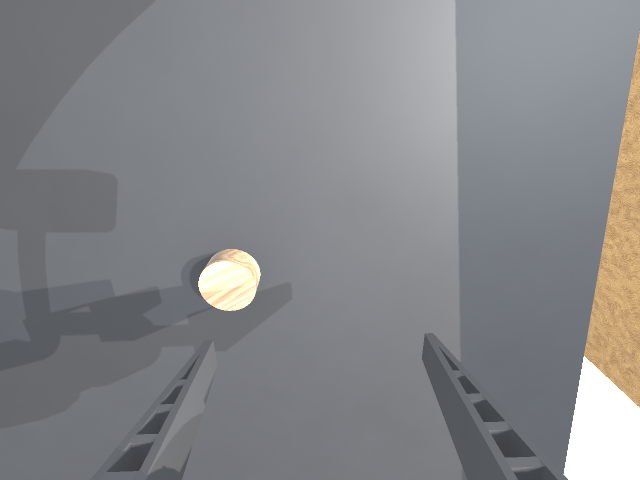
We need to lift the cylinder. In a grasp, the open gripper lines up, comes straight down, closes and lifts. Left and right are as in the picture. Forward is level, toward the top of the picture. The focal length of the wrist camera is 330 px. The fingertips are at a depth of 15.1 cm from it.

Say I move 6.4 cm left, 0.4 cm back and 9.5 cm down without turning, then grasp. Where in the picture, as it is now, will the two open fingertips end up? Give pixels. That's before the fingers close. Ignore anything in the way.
(161, 266) and (293, 262)

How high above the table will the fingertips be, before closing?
1.3 cm

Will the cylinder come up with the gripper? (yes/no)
yes

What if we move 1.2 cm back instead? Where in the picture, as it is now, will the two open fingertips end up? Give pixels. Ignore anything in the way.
(218, 373) and (420, 366)

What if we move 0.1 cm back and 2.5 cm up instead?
(197, 400) and (443, 392)
